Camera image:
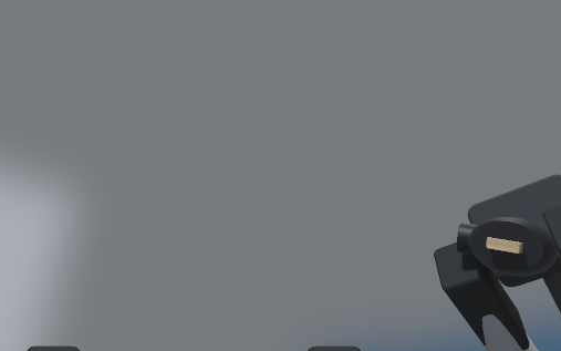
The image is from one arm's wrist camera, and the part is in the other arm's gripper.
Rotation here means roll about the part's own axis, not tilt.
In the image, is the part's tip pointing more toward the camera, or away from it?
toward
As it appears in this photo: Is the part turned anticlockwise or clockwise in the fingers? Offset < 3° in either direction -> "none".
clockwise
